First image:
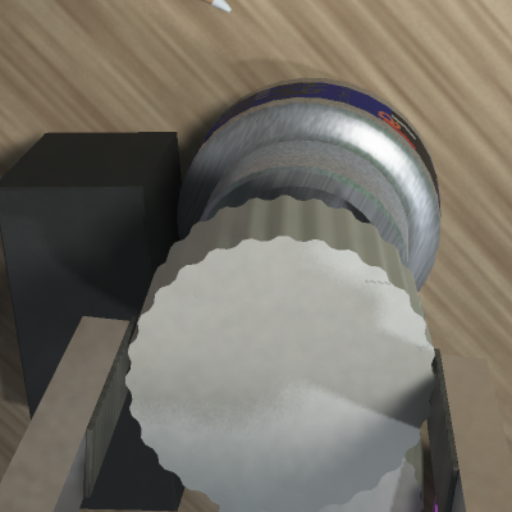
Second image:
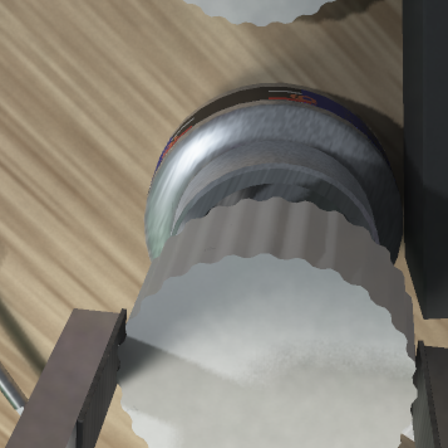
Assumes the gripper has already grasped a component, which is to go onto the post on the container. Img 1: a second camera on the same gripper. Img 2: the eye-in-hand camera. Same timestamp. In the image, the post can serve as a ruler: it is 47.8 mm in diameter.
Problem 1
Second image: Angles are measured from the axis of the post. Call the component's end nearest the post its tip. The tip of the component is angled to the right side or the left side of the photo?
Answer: It is angled to the right side.
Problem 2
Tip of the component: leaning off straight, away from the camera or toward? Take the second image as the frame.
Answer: Toward
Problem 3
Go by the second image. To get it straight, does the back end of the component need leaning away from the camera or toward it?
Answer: Toward the camera
